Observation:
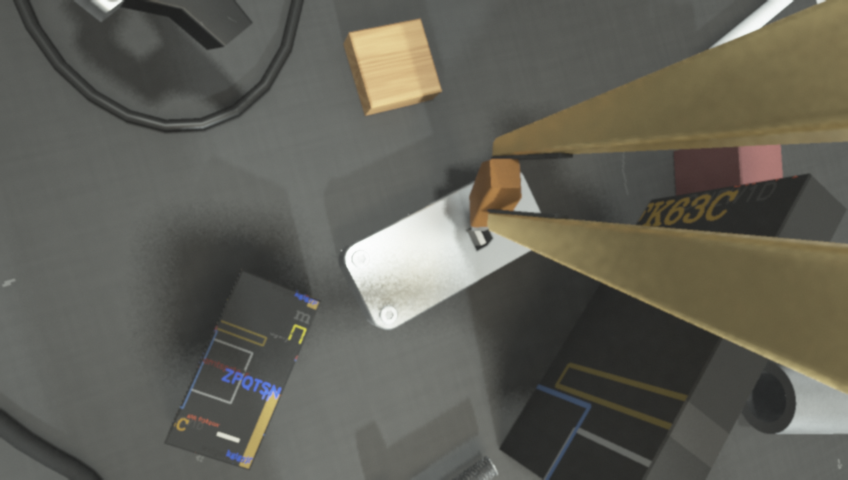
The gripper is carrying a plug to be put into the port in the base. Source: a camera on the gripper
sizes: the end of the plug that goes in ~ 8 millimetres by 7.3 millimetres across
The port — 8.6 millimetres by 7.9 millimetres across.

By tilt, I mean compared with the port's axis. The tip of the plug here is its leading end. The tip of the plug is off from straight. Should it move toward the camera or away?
toward
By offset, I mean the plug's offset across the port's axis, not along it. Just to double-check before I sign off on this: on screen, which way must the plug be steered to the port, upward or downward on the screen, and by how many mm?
Downward, 6 mm
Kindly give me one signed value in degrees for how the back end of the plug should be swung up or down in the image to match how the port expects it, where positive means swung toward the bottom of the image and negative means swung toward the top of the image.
+13.8°
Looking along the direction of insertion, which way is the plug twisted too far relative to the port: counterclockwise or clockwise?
clockwise
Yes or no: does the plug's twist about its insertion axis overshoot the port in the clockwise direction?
Yes
